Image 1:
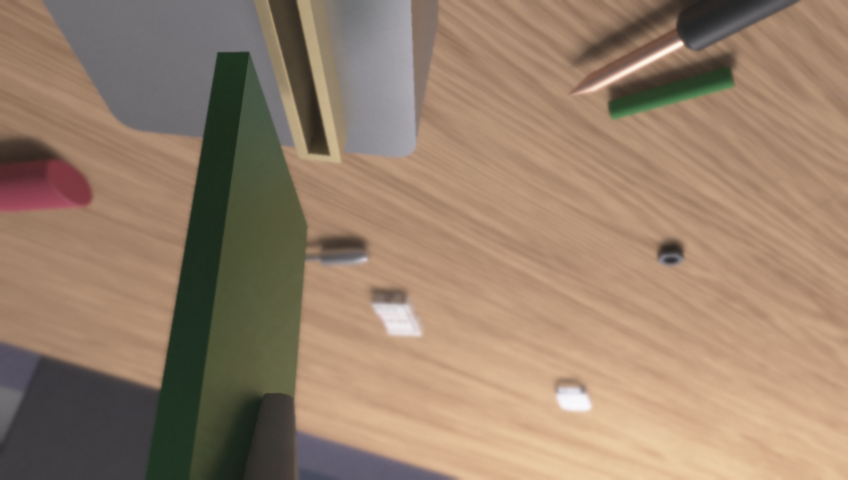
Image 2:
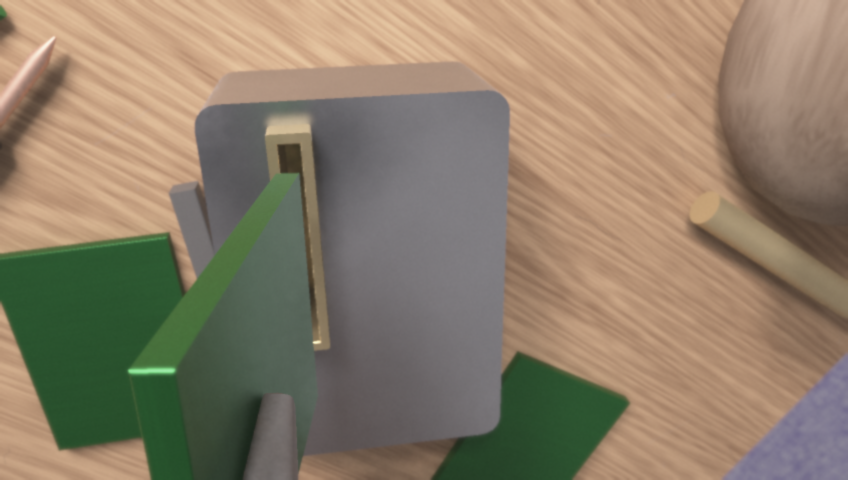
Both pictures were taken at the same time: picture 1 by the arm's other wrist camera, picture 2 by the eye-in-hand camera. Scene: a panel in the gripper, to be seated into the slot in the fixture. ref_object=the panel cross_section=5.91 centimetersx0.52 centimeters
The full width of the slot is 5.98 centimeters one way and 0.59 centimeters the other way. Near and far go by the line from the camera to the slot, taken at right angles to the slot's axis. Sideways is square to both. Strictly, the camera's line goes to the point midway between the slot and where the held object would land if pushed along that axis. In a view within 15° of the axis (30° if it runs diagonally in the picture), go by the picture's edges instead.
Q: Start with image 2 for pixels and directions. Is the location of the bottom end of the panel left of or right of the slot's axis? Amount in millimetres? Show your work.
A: Leading end at (298, 291), slot at (300, 250)
Gap along the axis ≈ 23.8 mm
Pushed straight in, it lands at (299, 250)
Its miss has a component of 0.4 px left
Scale that way ≈ 3.72 px/mm
Offset = 0.4 / 3.72 = 0.1 mm
Final answer: left, 0.1 mm
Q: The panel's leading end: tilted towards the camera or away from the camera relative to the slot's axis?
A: away
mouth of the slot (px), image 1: (298, 69)
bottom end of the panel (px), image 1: (271, 155)
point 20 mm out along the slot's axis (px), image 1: (275, 140)
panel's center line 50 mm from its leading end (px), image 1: (244, 402)
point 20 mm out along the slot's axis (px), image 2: (299, 284)
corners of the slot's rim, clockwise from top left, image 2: (277, 145), (300, 143), (320, 341), (299, 343)
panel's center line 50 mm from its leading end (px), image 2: (249, 417)
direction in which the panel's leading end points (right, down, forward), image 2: [-0.01, -0.36, 0.93]
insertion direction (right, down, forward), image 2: [-0.16, -0.40, 0.90]
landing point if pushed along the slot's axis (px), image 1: (298, 69)
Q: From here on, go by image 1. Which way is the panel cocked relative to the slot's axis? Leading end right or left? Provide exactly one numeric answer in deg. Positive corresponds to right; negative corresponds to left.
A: -9
